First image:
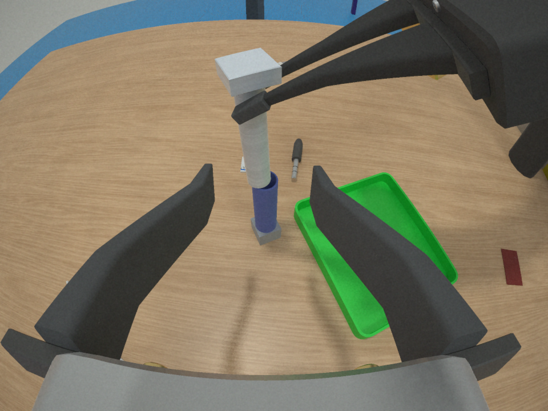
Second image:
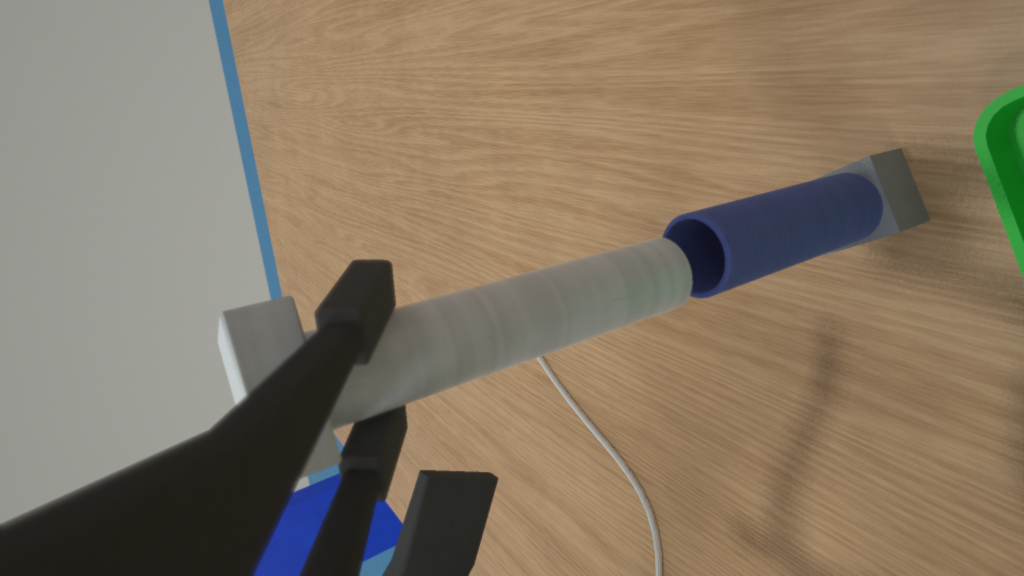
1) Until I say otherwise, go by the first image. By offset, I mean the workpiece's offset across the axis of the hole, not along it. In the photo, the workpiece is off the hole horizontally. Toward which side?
The left side
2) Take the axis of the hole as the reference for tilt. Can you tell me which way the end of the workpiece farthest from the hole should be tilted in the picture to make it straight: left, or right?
Right
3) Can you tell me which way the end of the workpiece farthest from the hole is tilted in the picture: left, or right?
Left
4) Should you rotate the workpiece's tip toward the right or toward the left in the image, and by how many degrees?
Toward the left, 2°
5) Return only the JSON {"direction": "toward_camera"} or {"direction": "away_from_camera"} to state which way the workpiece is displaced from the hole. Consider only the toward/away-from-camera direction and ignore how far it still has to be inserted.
{"direction": "toward_camera"}
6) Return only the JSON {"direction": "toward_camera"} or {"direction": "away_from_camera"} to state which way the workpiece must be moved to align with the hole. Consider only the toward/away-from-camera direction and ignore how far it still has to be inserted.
{"direction": "away_from_camera"}
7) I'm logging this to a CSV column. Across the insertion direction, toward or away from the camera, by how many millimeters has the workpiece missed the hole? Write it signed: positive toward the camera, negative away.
3.2
